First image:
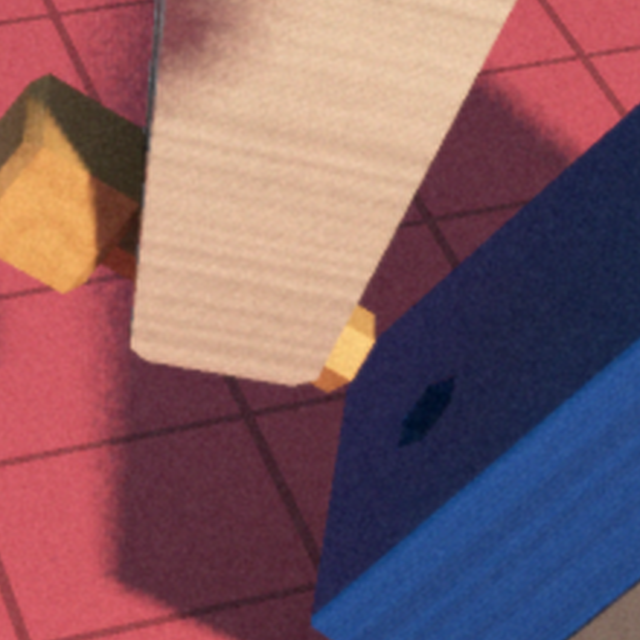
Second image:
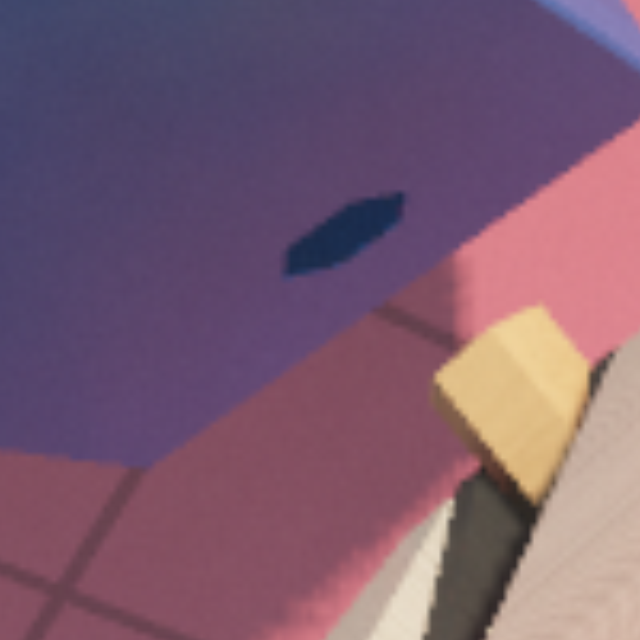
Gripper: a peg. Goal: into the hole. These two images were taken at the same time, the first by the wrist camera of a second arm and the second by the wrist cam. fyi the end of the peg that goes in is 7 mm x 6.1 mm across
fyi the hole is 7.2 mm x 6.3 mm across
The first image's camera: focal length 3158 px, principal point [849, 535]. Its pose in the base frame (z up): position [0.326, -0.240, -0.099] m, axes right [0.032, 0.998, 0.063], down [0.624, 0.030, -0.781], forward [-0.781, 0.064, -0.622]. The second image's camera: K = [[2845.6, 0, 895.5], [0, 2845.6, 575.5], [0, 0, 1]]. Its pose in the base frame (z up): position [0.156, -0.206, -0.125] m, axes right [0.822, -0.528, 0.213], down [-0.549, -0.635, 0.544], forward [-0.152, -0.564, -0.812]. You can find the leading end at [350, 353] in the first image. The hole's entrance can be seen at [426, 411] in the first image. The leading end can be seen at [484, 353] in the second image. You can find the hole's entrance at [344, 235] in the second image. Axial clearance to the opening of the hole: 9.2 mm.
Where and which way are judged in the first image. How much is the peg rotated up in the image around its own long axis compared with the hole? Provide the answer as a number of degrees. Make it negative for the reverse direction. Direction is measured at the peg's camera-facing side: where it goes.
3
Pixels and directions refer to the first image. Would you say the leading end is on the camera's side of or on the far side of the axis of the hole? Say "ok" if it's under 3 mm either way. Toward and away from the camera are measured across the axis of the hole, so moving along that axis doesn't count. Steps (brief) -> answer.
The first image: leading end at [350, 353], hole at [426, 411]
The second image: leading end at [484, 353], hole at [344, 235]
Let g be the gap along the axis, d the offset away from the first image's camera, and s the offset downward in the first image
s ≈ -0.1 mm
In the first image it looks 7.3 mm out along the axis: 0.94 g + 0.35 d = 7.3
In the second image it looks 2.6 mm across the axis (right is positive): -0.7 d + 0.72 s = 2.6
Solving: g = 9.2 mm, d = -3.8 mm
So: camera's side
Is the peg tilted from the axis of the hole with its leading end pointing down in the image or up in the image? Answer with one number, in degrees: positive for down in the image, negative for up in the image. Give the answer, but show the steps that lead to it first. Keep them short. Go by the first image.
Leading end at [350, 353]
20 mm back along its center line: [129, 225]
If it were straight, that would be at [142, 199]
The difference has a component of 29.2 px down in the image
At about 13.52 px/mm, that's 29.2 / 13.52 = 2.2 mm
Its back end leans asin(2.2 / 20) = 6° that way, so its leading end points up in the image
So: -6
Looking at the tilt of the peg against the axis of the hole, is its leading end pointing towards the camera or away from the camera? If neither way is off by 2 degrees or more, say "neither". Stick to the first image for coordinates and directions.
away
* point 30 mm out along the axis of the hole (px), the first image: [123, 186]
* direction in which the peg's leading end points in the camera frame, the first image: [0.73, 0.44, 0.52]
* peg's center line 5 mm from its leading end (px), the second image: [551, 436]
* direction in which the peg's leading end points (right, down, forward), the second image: [-0.63, -0.77, 0.08]
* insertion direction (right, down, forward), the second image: [-0.53, -0.84, 0.13]
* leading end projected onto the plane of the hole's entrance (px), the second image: [382, 190]
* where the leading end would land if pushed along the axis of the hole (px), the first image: [440, 420]
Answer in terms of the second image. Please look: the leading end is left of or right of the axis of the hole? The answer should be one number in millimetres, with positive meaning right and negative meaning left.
2.6
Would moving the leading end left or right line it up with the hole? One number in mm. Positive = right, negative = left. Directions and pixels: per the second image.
-2.6
